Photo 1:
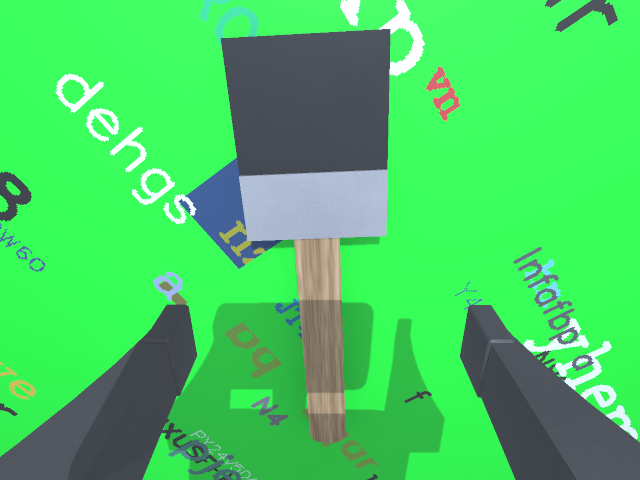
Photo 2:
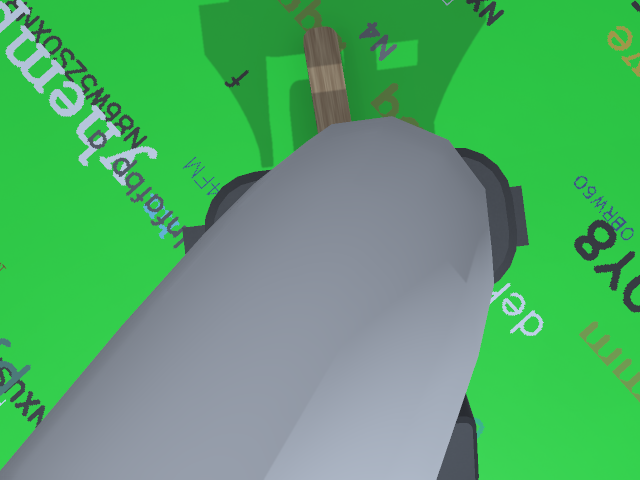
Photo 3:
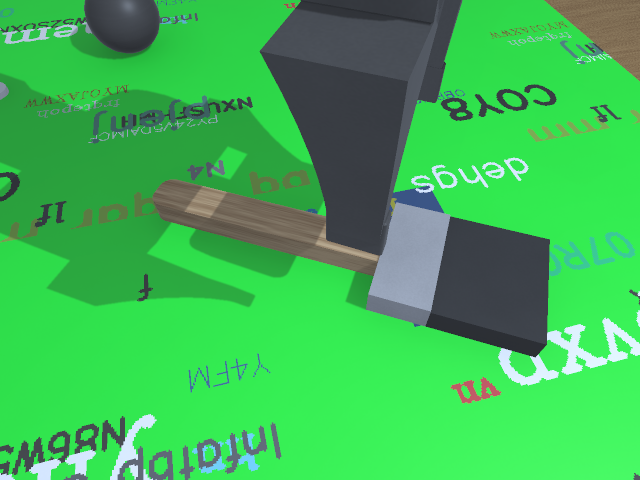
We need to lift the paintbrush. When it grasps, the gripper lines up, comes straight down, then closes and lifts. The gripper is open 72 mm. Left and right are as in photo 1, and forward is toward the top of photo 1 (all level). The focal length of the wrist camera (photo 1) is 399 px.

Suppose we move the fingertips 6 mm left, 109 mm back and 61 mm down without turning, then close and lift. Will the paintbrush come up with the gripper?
Yes

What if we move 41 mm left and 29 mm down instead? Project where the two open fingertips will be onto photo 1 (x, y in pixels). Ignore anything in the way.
(99, 275) and (312, 275)

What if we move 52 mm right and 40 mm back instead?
(379, 436) and (615, 438)
